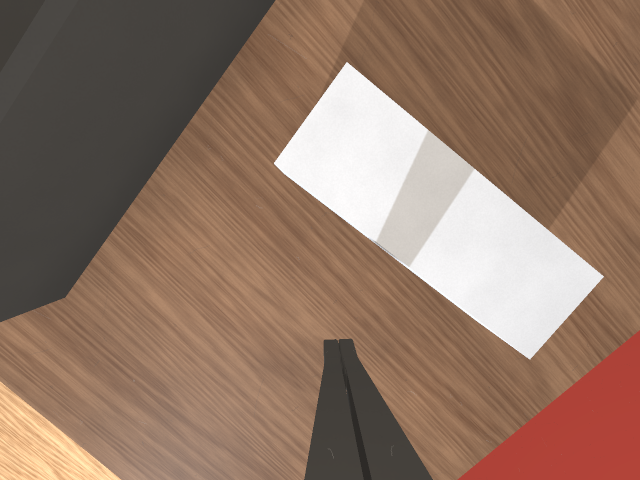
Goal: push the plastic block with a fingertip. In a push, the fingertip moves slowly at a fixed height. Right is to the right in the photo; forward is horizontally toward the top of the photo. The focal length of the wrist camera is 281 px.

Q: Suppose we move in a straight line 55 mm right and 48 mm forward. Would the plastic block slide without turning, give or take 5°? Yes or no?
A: No

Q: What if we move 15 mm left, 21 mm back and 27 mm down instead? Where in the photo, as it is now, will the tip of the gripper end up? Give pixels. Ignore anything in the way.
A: (308, 357)

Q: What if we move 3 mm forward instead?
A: (338, 339)

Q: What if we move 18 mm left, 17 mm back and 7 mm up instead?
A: (299, 388)

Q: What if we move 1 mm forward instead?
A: (338, 344)
